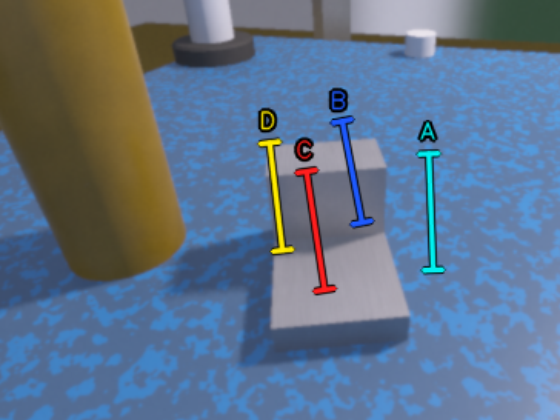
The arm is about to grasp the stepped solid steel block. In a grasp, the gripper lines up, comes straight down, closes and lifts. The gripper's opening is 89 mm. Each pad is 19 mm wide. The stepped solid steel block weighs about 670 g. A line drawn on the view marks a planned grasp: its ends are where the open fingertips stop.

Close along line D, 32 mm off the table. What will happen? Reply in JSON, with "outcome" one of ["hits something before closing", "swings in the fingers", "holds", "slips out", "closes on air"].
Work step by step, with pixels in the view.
Open fingertips: [269, 142] and [282, 250]
Way in: clear.
The fingers overlap it by 12 mm from their tips.
Width at the pads: 27 mm
Once gripped, the pads press on it head-on.
Weight: about 670 g
Center of mass: [329, 227], 23 mm horizontally from the middle of where it's gripped
The pads can hold that.
Answer: {"outcome": "holds"}
